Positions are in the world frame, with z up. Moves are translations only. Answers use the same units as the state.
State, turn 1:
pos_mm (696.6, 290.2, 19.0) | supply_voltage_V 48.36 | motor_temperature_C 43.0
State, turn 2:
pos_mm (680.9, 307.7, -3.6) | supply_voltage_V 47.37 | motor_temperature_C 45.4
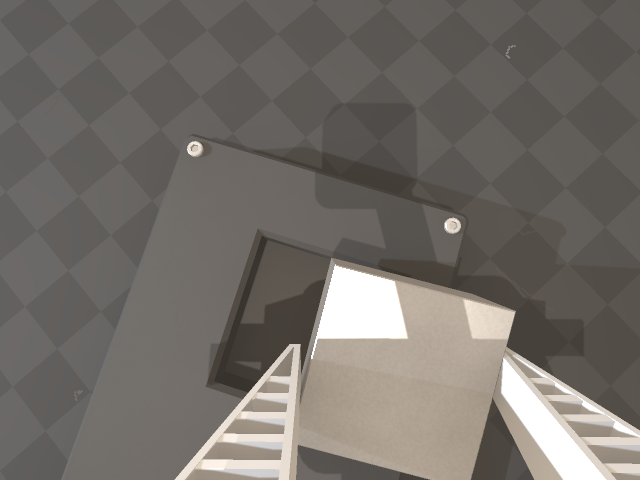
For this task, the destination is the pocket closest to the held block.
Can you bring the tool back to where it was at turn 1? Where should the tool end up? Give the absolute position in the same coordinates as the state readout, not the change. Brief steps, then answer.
Now at (680.9, 307.7, -3.6)
Move by (15.7, -17.5, 22.6)
x: 680.9 + 15.7 = 696.6
y: 307.7 - 17.5 = 290.2
z: -3.6 + 22.6 = 19.0
Answer: (696.6, 290.2, 19.0)
